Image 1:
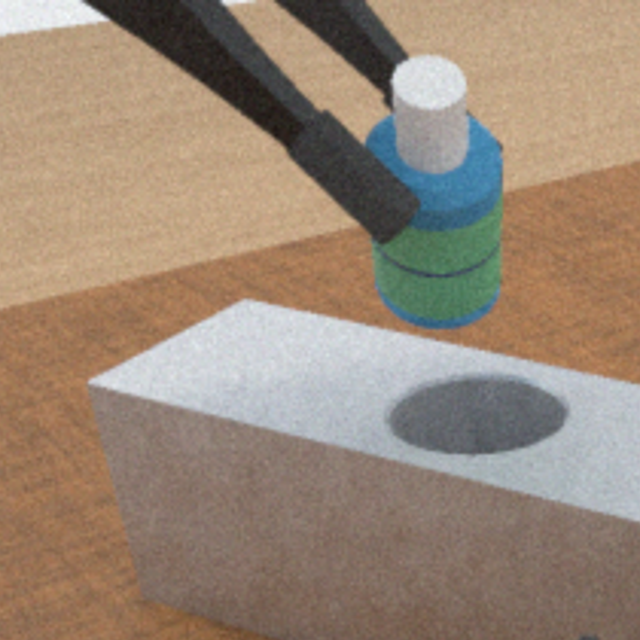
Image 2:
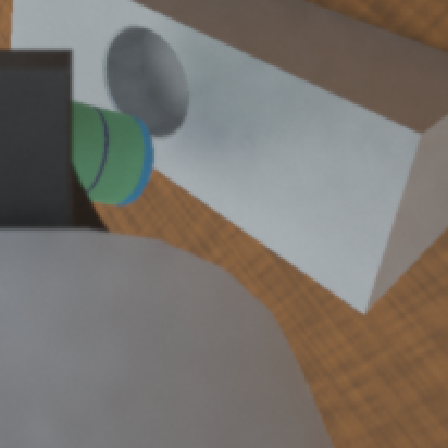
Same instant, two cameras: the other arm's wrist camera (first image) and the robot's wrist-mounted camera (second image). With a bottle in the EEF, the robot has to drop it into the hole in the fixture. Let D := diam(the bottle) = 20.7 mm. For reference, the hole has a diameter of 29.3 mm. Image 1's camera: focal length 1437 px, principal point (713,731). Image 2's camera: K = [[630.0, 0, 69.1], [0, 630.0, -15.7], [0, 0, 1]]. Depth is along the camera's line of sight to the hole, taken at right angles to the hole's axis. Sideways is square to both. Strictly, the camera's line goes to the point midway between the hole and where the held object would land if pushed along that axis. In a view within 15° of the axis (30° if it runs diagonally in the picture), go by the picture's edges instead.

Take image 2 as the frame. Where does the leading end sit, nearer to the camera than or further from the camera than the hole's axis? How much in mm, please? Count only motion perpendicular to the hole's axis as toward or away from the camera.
nearer, 1.9 mm

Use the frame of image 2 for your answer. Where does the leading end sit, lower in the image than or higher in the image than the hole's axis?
lower

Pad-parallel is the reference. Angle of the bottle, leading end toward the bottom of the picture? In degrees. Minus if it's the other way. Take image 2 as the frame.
24

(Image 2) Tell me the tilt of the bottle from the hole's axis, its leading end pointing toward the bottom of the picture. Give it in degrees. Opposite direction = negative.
29
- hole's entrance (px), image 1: (477,411)
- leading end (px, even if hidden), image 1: (438,288)
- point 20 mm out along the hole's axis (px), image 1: (467,295)
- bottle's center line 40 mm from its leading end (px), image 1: (430,98)
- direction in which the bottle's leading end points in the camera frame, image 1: [-0.14, 0.40, 0.91]
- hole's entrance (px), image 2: (142,82)
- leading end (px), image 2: (131,161)
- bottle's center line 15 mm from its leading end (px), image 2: (79,150)
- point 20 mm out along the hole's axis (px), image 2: (85,104)
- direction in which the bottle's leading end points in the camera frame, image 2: [0.83, 0.30, 0.47]
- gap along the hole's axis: 15.3 mm
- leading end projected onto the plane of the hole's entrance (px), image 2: (173,140)
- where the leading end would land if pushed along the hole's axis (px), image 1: (447,373)

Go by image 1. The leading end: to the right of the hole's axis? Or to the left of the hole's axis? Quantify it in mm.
left, 4.6 mm

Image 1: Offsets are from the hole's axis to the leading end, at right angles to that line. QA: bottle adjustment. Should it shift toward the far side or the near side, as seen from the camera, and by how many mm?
Near side, 15.9 mm

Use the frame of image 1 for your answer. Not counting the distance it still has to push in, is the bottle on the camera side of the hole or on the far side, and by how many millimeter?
On the far side, 15.9 mm.
